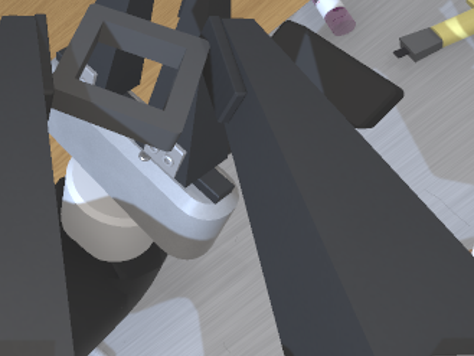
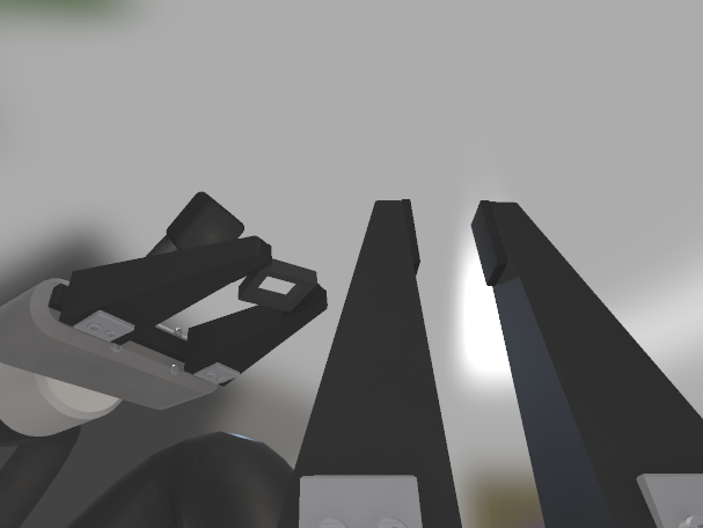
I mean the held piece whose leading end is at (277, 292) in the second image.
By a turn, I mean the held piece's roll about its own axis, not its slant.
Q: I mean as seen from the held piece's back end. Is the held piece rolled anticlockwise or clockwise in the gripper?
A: Clockwise
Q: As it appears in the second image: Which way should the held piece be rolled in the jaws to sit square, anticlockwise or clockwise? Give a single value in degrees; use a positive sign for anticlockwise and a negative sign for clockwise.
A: -26
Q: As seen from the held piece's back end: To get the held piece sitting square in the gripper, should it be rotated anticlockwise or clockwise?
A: Anticlockwise
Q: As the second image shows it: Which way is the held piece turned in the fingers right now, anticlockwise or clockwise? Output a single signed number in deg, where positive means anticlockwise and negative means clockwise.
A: 26
